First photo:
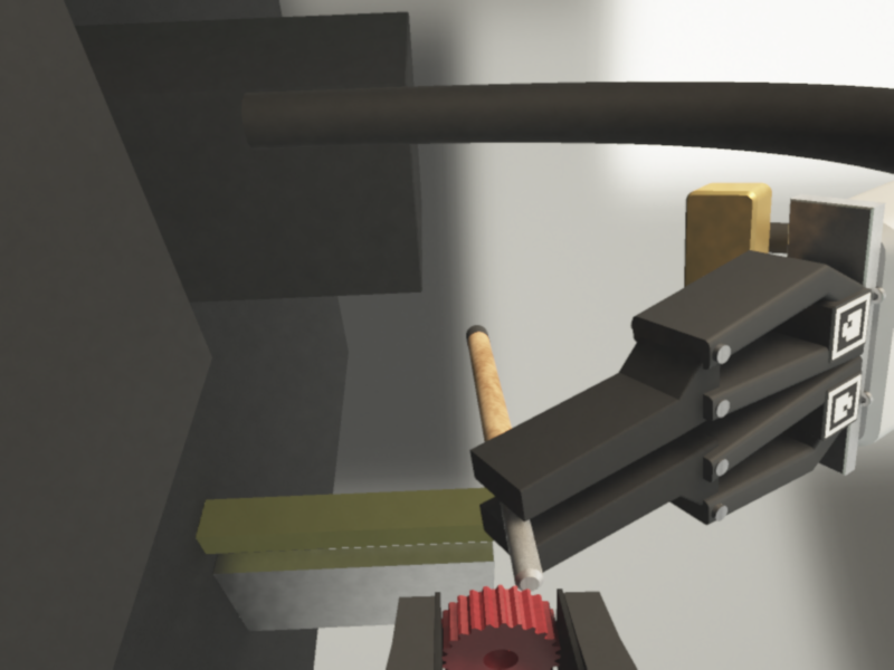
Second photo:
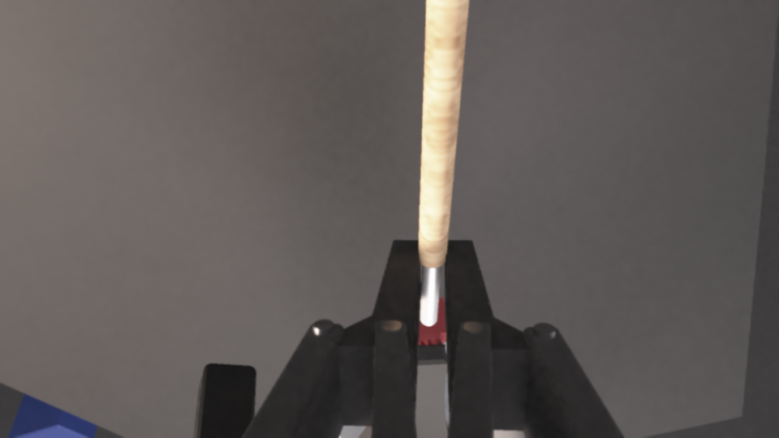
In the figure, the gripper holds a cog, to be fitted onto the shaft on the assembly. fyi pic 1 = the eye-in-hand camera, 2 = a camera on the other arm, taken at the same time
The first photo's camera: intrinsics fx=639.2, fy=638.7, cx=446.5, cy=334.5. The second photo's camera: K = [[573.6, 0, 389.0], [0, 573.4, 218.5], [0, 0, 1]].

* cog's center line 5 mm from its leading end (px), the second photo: (425, 323)
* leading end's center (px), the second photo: (423, 316)

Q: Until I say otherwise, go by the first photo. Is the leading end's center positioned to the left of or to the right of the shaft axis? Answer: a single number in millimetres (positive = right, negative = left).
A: -7.4

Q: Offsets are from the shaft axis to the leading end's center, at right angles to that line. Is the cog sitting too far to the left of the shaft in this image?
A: Yes

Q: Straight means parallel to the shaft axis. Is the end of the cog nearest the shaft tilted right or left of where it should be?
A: right

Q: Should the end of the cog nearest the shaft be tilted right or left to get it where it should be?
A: left
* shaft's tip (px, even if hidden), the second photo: (428, 320)
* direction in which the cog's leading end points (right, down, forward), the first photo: [-0.02, -0.54, 0.84]

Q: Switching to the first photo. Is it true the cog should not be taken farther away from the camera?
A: No
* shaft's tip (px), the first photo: (529, 584)
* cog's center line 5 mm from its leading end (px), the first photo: (499, 647)
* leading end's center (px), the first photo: (497, 621)
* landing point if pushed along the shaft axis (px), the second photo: (424, 302)

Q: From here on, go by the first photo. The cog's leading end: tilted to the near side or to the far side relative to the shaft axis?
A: near side
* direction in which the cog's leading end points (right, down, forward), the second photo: [-0.20, -0.64, -0.74]
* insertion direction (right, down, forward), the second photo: [-0.02, -0.68, -0.74]
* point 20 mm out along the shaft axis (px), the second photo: (426, 349)
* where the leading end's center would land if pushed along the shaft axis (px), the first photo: (492, 584)

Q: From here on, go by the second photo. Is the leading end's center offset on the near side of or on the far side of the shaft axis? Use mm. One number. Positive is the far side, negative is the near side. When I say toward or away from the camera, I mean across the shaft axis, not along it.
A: 7.3

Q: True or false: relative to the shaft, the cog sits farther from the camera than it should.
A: True
